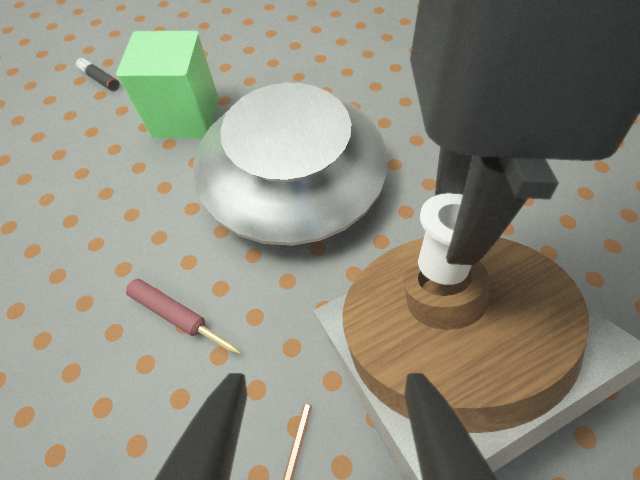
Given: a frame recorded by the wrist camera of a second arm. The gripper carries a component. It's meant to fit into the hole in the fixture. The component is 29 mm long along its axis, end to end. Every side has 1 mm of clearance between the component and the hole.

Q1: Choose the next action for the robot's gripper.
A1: Tilt the component's rear end 16° left and 8° away from the camera, pivoting on its leading end. Shift the component 2.3 mm away from the camera. Then push it straight in.
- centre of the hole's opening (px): (444, 277)
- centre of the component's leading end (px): (443, 265)
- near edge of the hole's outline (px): (446, 295)
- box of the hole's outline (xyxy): [417, 260, 472, 295]
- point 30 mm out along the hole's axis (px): (439, 225)
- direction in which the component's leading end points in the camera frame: [-0.02, 0.70, 0.71]
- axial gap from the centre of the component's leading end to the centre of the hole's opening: 9.5 mm
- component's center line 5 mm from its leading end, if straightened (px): (442, 256)
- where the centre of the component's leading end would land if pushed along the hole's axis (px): (444, 280)
